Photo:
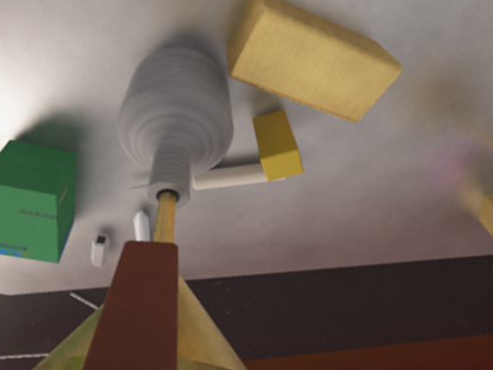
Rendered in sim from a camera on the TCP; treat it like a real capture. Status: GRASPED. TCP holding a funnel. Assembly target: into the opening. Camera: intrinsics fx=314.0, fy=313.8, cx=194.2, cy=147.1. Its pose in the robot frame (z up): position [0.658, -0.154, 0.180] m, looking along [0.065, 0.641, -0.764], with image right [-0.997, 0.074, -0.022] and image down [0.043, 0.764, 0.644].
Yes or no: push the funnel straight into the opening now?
Yes. It's lined up and straight, so guide it straight in.
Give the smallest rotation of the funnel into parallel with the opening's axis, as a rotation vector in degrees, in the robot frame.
[0, 0, 0]
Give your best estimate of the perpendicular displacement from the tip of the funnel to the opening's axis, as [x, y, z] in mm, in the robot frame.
[0.0, 0.0, 0.0]
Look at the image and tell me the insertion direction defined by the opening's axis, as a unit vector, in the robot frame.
[0.00, 0.00, -1.00]
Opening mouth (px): (168, 196)
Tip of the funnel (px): (167, 197)
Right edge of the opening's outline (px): (180, 198)
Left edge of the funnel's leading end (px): (159, 197)
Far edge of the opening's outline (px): (167, 204)
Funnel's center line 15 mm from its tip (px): (163, 233)
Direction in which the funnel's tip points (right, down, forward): [0.02, -0.64, 0.76]
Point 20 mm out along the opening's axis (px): (162, 246)
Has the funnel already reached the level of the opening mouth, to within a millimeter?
Yes
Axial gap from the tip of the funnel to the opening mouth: 0.6 mm
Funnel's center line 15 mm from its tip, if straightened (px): (163, 233)
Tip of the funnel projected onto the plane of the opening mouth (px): (168, 196)
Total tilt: 0°
